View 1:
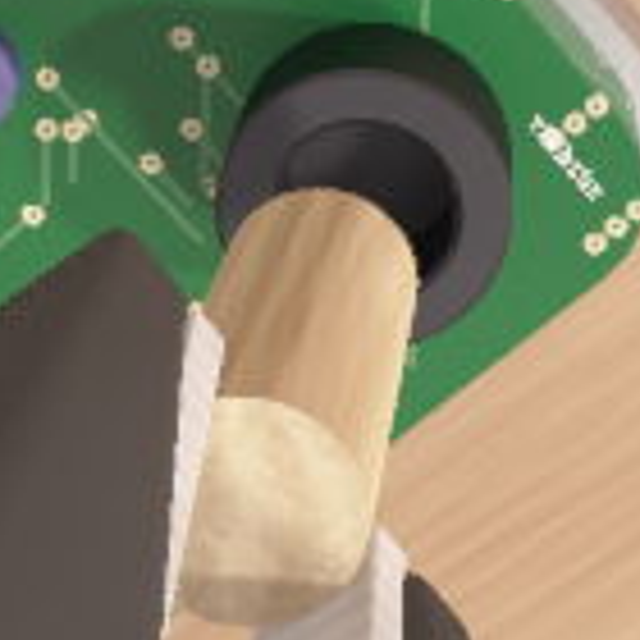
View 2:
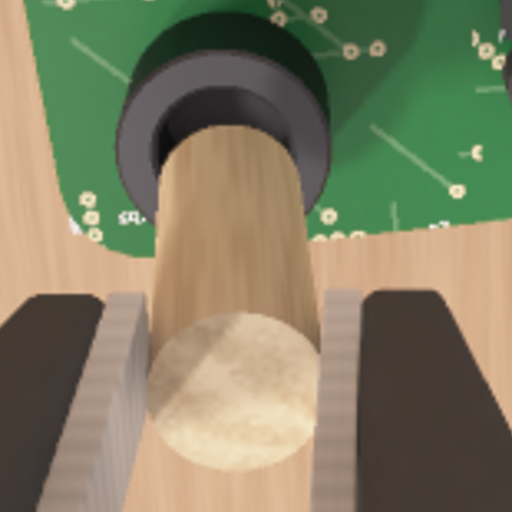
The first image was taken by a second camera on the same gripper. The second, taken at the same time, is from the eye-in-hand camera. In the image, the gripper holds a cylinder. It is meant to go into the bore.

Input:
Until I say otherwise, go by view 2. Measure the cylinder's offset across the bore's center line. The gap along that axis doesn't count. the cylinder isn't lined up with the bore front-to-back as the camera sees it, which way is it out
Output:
forward, toward the camera
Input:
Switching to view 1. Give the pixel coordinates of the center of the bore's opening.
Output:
x=363, y=215
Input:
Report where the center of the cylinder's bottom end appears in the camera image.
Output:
x=320, y=281
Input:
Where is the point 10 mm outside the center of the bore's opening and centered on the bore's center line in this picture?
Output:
x=354, y=268
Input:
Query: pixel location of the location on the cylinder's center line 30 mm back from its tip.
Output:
x=255, y=480
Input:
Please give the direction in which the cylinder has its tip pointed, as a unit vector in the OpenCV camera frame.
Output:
[0.02, -0.34, 0.94]
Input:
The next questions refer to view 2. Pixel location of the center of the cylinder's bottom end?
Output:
x=230, y=190
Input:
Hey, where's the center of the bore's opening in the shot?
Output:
x=223, y=154
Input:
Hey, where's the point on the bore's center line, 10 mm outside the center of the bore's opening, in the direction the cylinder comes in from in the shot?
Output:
x=219, y=197
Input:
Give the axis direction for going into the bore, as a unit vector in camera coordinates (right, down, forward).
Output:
[-0.08, -0.42, 0.91]
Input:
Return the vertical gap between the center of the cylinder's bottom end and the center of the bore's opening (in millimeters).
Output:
12 mm
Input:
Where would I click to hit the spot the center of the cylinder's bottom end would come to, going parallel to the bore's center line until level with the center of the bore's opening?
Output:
x=235, y=138
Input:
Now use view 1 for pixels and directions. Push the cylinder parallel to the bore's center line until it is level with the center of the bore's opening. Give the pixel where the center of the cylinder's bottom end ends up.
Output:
x=334, y=214
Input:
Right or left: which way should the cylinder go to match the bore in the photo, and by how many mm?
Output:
Right, 2 mm
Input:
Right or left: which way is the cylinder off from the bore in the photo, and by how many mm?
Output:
Left, 2 mm
